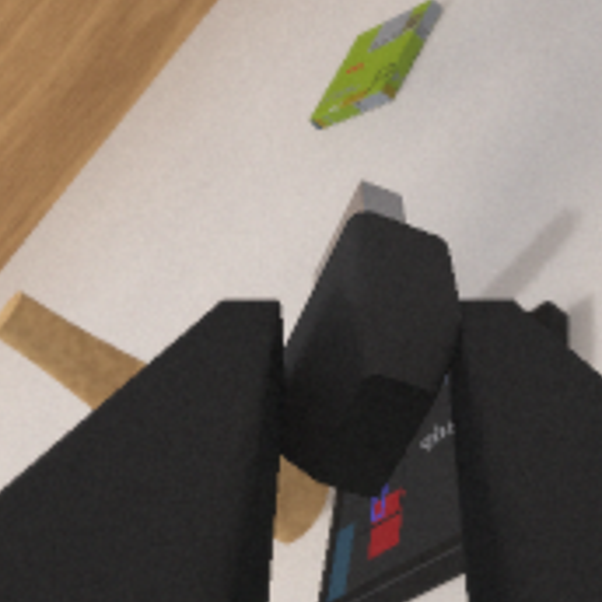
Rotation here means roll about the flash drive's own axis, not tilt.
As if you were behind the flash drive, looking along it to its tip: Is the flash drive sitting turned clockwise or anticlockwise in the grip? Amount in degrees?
Clockwise, 24.3°
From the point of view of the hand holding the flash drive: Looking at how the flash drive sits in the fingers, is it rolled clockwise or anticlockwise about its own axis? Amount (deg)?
Clockwise, 24.3°
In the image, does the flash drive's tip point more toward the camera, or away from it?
Away
